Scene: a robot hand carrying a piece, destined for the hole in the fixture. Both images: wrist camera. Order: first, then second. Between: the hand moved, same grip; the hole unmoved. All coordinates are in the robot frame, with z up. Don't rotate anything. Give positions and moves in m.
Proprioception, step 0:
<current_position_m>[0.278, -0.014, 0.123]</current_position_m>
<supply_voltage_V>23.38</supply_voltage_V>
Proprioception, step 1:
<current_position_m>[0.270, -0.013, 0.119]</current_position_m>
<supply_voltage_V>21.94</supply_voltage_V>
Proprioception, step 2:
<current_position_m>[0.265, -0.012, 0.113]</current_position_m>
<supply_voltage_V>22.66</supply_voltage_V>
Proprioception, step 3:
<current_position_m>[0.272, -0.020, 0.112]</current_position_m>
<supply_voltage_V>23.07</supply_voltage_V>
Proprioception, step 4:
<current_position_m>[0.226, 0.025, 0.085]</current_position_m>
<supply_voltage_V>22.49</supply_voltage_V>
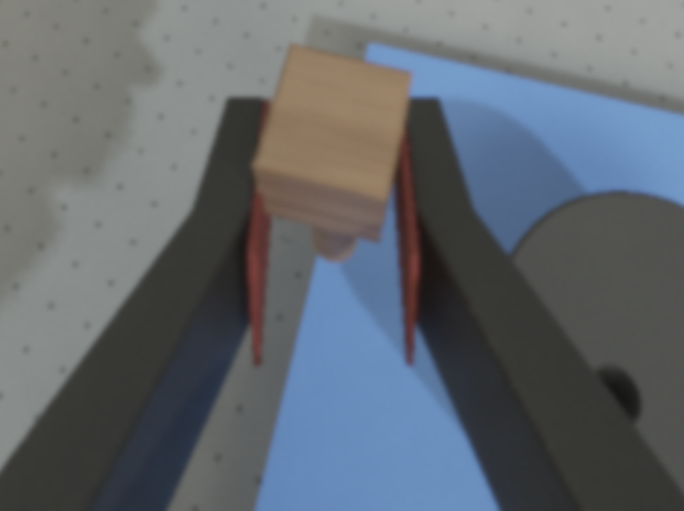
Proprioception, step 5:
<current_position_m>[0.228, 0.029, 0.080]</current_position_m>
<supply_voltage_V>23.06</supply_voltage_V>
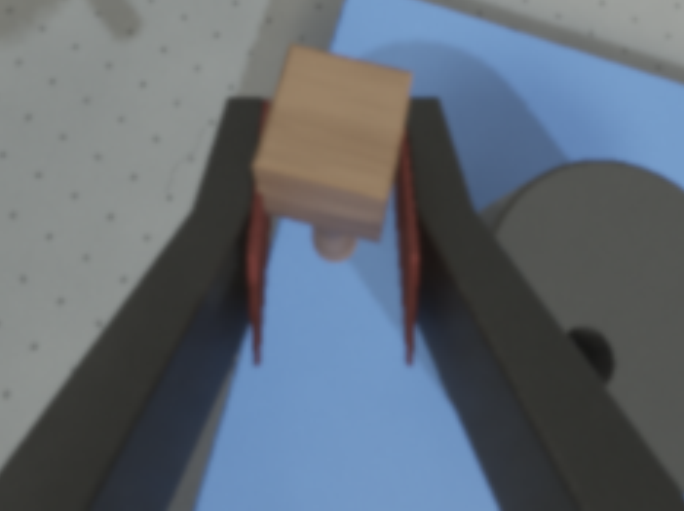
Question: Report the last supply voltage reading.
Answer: 23.06 V
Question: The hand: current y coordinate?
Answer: 0.029 m
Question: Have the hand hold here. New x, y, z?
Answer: [0.228, 0.029, 0.080]
